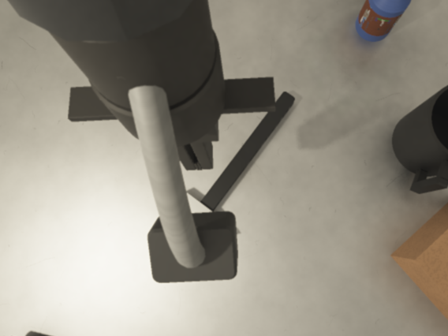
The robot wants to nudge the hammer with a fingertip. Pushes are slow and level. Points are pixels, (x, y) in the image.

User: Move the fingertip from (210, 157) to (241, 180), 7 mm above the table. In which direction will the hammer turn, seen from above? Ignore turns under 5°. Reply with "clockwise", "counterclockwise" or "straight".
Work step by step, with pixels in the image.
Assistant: In the image, it goes mostly right.
The center of mass is at (206, 204).
The push's line passes above the center of mass.
Pushing right, above the center of mass, turns it clockwise.
Answer: clockwise
